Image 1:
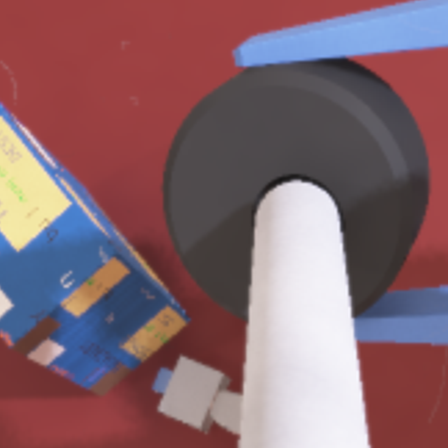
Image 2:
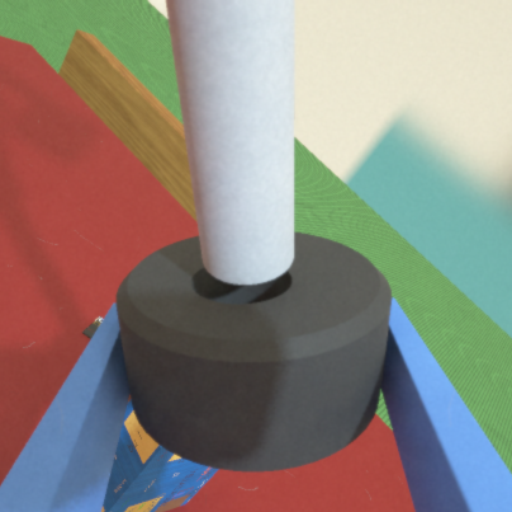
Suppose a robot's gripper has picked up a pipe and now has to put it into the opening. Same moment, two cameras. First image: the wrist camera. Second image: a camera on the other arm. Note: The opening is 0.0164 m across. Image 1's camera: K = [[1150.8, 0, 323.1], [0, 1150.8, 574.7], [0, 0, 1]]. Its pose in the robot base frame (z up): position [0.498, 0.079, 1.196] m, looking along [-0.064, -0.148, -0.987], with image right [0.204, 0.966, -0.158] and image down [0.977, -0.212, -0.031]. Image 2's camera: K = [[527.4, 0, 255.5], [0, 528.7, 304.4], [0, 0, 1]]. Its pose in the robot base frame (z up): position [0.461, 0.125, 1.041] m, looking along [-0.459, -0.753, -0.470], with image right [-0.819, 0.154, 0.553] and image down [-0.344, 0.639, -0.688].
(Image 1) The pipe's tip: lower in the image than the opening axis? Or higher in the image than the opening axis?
higher

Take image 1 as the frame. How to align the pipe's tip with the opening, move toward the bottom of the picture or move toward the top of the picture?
down

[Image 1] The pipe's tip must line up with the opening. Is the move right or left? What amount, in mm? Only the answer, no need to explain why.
left, 1.2 mm

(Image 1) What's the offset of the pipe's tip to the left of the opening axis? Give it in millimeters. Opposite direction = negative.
-1.2

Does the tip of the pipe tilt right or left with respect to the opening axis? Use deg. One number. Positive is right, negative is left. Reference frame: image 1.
-14

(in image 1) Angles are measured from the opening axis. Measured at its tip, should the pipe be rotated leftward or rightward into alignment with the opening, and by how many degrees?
Rightward, 14°
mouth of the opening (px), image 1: (297, 223)
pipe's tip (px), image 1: (297, 224)
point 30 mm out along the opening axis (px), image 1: (251, 280)
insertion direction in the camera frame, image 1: [0.21, -0.54, 0.82]
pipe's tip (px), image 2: (248, 254)
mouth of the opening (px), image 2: (241, 279)
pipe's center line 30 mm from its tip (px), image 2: (233, 46)
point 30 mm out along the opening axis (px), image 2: (235, 76)
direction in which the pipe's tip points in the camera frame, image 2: [0.05, 0.74, 0.68]
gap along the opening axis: 4.9 mm
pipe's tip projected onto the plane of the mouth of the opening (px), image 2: (248, 283)
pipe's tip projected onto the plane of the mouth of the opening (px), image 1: (304, 216)

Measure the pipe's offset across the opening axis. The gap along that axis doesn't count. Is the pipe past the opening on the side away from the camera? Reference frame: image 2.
No

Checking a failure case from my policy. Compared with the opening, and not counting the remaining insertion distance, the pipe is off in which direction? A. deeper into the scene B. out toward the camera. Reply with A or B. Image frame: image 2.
B
